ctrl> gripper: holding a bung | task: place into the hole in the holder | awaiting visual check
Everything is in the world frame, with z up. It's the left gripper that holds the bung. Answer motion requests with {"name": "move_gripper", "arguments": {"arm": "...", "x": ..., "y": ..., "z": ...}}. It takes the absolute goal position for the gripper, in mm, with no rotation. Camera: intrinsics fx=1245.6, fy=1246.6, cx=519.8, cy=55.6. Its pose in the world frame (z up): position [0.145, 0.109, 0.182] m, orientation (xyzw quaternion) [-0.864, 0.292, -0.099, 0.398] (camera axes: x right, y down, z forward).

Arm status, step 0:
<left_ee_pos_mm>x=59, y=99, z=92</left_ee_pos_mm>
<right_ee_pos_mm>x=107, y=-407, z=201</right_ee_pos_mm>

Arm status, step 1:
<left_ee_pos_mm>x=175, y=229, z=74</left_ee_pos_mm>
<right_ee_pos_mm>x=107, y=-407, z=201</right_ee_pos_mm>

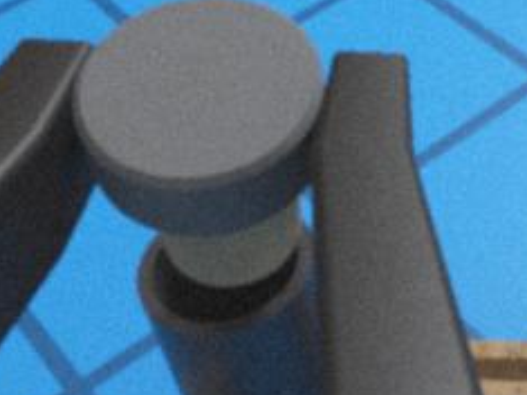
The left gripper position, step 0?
x=59, y=99, z=92
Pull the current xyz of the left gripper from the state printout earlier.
x=175, y=229, z=74
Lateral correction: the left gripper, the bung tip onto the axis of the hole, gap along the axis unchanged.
{"name": "move_gripper", "arguments": {"arm": "left", "x": 173, "y": 234, "z": 74}}
